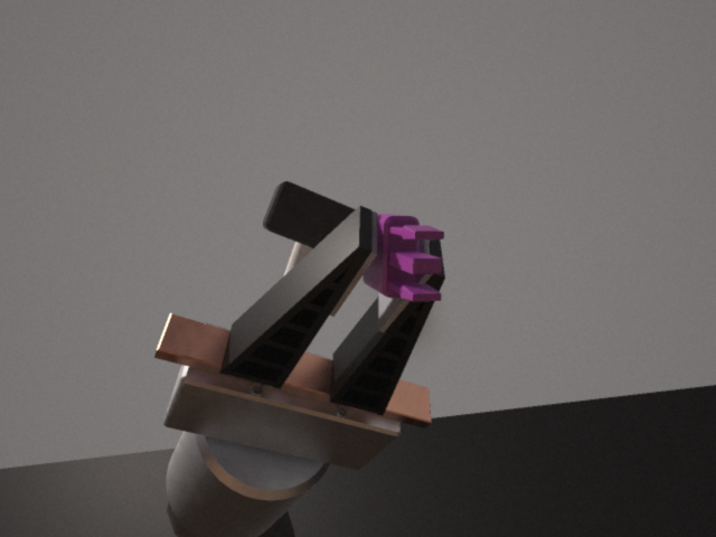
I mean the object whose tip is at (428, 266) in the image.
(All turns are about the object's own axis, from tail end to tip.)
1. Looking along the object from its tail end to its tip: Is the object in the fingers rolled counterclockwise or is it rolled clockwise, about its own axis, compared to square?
Clockwise
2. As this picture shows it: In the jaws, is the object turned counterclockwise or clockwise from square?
Counterclockwise
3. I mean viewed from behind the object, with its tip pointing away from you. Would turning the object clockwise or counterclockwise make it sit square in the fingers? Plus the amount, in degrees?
20° counterclockwise
